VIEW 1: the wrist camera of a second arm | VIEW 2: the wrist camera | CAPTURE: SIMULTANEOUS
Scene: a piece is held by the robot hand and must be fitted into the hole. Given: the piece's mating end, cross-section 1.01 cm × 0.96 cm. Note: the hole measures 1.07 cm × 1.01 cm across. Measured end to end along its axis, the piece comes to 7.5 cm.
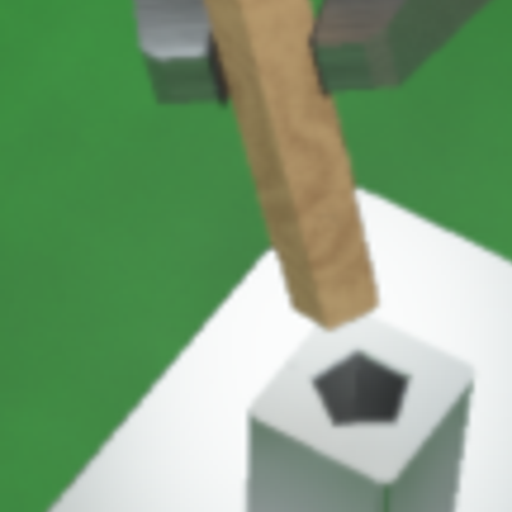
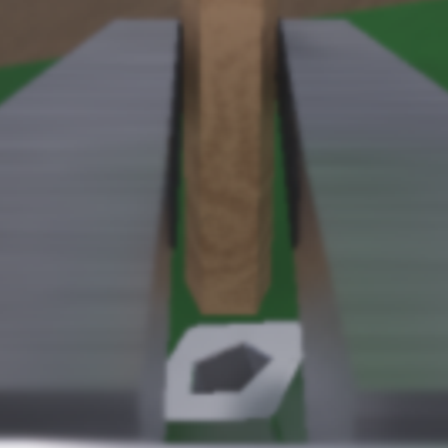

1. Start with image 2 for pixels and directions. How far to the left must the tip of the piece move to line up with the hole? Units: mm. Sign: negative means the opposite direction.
3.0
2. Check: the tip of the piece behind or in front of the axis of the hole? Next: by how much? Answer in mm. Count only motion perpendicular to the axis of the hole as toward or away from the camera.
2.5 mm in front
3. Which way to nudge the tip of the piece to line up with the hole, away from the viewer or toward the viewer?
Away
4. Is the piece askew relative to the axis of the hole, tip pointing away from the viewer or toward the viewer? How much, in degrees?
11 degrees away
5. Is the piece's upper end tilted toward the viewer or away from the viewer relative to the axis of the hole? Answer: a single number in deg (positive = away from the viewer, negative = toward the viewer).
-11
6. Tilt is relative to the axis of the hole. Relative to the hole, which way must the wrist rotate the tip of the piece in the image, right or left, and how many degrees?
Right, 15 degrees
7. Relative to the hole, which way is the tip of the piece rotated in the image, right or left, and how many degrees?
Left, 15 degrees
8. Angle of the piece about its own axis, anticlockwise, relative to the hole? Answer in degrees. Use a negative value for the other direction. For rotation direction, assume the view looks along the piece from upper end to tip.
20
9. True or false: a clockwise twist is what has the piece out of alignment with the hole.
False
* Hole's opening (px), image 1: [362, 389]
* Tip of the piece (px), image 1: [340, 303]
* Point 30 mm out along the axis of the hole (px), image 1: [379, 197]
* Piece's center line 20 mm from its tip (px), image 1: [299, 147]
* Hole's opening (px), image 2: [227, 368]
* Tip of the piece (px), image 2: [228, 294]
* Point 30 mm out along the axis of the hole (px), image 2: [154, 154]
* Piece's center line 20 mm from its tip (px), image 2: [229, 150]
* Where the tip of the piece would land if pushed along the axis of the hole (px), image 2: [254, 371]
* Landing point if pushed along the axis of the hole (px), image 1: [335, 370]
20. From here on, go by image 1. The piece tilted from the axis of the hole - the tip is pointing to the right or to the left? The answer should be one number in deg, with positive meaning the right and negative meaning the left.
15
